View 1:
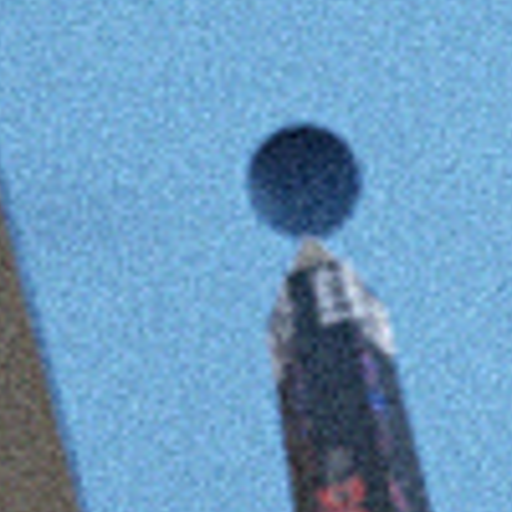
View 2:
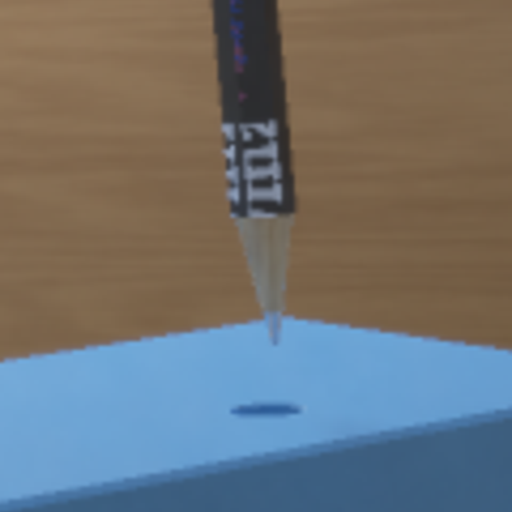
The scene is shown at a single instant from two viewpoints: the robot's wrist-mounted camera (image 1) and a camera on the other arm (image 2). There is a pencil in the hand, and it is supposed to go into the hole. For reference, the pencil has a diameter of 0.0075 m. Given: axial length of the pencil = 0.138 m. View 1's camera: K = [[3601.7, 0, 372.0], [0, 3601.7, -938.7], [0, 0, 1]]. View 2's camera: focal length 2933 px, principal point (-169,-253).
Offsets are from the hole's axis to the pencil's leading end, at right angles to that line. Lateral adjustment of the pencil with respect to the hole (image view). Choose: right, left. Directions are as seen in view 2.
Left
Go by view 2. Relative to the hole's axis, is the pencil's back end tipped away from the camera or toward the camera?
Away
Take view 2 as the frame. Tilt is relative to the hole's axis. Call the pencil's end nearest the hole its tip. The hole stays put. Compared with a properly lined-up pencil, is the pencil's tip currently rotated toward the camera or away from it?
The tip is rotated 3° toward the camera.
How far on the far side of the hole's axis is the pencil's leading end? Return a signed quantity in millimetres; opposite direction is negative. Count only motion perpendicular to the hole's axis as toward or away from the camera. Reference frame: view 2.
1
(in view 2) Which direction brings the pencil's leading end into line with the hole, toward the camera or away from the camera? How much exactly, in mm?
Toward, 1 mm
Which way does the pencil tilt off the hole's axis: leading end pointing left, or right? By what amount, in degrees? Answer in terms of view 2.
Right, 1°
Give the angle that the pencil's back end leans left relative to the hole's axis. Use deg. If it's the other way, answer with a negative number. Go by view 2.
1
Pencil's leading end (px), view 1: (308,240)
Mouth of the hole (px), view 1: (302,182)
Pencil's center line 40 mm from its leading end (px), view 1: (354,471)
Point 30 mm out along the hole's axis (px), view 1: (308,335)
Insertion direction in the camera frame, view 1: [-0.03, 0.00, 1.00]
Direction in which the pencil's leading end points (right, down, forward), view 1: [-0.08, 0.00, 1.00]
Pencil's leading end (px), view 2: (275,344)
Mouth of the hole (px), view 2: (267,409)
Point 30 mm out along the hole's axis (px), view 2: (249,143)
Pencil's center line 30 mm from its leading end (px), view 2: (251,79)
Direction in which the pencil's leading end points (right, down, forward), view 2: [0.08, 0.99, -0.10]
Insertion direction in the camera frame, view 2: [0.06, 1.00, -0.05]
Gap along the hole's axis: 7 mm
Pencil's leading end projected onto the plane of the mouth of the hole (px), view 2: (280,407)
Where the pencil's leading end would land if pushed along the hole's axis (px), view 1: (307,206)
